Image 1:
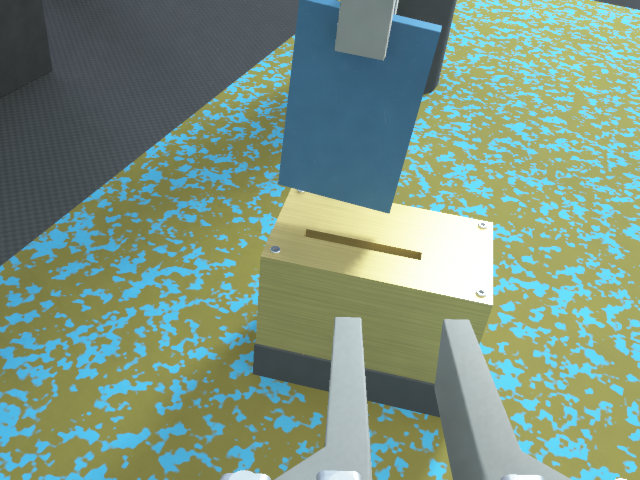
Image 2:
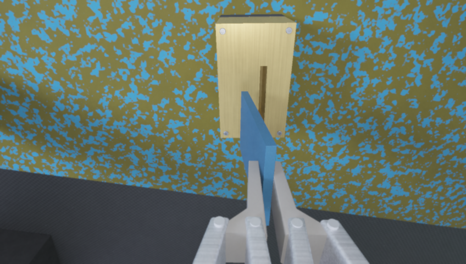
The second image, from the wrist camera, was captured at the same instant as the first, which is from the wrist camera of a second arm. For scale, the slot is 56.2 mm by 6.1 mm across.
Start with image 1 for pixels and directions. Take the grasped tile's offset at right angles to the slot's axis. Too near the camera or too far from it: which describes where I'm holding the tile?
Too far from it.

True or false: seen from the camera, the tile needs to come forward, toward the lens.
True

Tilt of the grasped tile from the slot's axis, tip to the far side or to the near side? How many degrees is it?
7 degrees to the far side

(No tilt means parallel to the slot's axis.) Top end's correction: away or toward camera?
away

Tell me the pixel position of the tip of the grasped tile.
(334, 195)

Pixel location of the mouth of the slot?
(362, 244)

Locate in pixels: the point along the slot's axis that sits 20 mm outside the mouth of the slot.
(368, 210)

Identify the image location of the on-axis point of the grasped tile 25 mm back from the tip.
(342, 155)

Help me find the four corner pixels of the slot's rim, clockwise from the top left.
(306, 228), (422, 252), (420, 260), (303, 236)

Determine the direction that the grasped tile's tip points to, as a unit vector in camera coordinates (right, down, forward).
[-0.13, 0.70, 0.70]

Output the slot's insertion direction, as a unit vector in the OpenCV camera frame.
[-0.09, 0.79, 0.61]

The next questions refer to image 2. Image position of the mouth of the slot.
(262, 96)

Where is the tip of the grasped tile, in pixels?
(243, 121)

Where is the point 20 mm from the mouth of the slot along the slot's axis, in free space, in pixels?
(264, 105)

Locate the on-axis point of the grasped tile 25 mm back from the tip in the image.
(247, 133)

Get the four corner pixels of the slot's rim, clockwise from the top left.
(260, 65), (267, 65), (264, 124), (257, 124)

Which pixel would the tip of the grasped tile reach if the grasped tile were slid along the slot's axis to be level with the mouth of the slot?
(243, 115)

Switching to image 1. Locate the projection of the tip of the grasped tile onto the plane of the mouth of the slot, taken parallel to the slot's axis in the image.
(331, 216)
